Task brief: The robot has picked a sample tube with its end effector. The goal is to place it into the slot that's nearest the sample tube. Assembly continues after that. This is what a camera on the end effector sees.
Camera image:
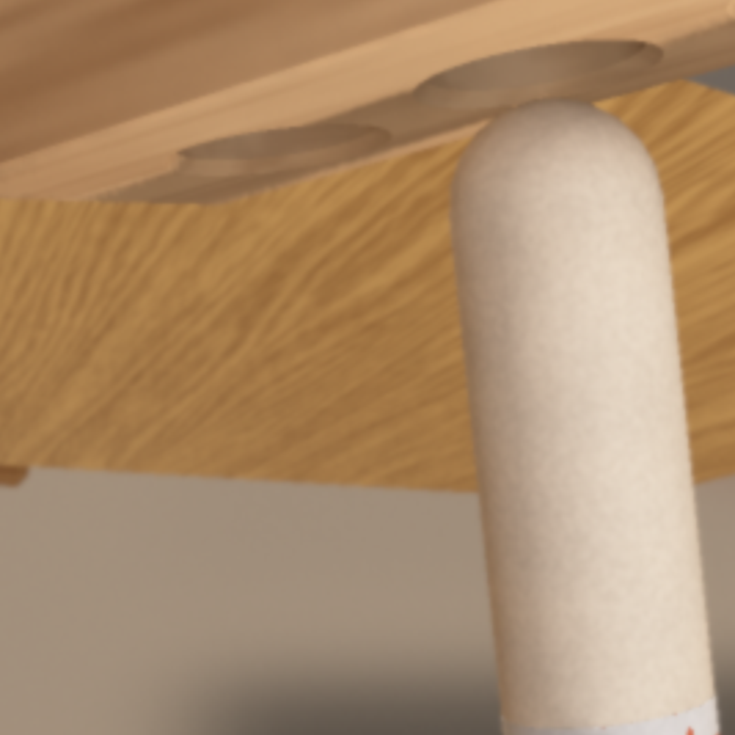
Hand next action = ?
Swing the sample tube's rear end 4° right and 3° farther from the camera, pivoting on its tip. Then slide it straight in.
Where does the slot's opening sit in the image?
[538, 76]
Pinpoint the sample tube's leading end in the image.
[545, 103]
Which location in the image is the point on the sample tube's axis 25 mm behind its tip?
[573, 378]
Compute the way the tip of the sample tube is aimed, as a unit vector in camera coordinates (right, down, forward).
[-0.10, -0.99, -0.02]
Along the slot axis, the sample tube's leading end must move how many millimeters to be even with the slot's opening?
2.5 mm
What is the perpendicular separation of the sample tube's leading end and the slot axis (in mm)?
0.3
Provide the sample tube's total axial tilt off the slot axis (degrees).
5
